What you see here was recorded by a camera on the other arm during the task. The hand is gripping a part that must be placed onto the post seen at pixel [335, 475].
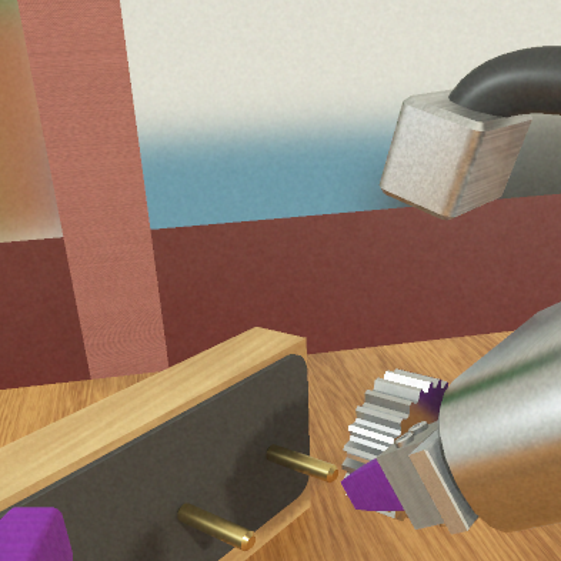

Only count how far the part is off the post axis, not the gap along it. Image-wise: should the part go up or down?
Down

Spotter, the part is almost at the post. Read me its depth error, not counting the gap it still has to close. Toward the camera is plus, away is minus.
+30 mm

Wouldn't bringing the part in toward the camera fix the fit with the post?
No

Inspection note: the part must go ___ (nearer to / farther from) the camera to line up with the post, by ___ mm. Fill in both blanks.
Farther from, 30 mm
